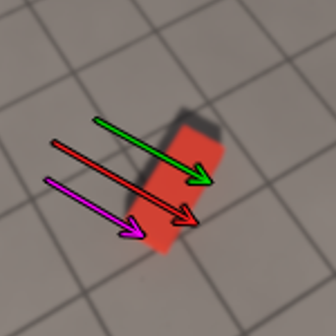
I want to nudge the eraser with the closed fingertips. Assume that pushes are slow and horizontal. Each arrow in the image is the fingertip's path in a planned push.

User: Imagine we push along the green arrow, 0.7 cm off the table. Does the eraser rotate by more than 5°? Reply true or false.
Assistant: true
